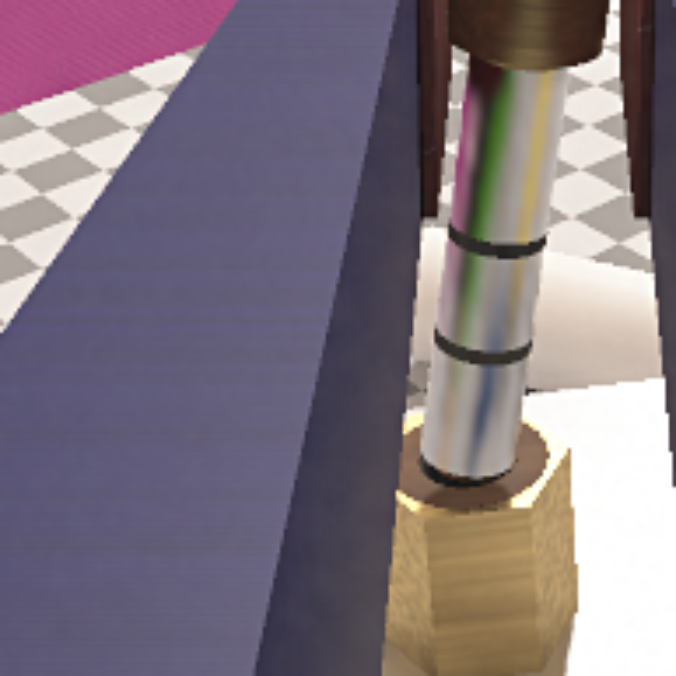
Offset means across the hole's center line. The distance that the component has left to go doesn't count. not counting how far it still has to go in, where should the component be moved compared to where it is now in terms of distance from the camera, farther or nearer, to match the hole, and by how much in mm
farther, 3.1 mm
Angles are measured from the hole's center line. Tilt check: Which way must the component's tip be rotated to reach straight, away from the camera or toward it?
The tip must be rotated 4° away from the camera.
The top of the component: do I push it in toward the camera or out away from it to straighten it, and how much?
In toward the camera, 4 degrees
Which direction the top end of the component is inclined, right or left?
It is inclined to the right.
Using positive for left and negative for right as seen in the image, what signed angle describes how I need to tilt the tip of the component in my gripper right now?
-11°
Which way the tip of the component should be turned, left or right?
It should be turned to the right.
